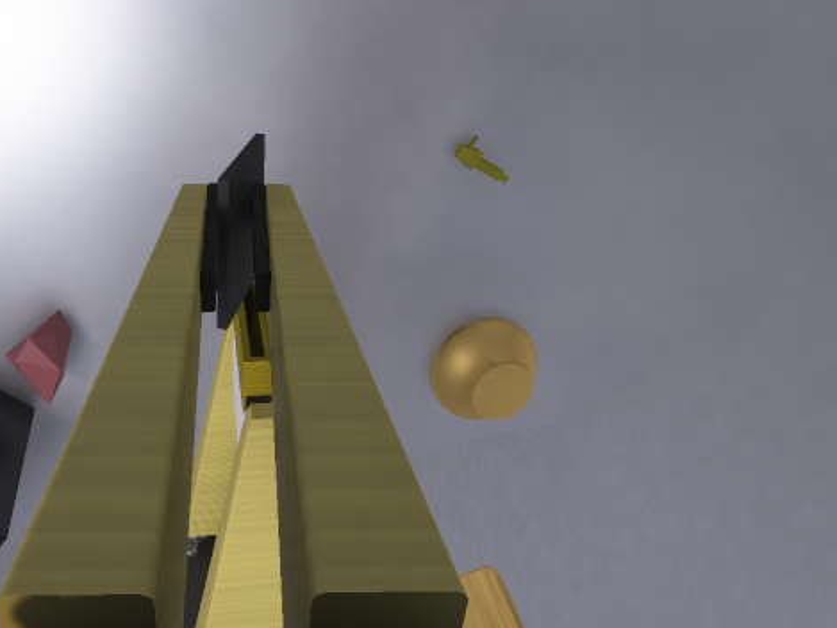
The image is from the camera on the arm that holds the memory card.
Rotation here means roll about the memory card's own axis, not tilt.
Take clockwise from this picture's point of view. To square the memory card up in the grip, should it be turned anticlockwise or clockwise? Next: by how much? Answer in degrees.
Anticlockwise, 18 deg
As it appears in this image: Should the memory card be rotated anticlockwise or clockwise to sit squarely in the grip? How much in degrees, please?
Anticlockwise, 18 deg
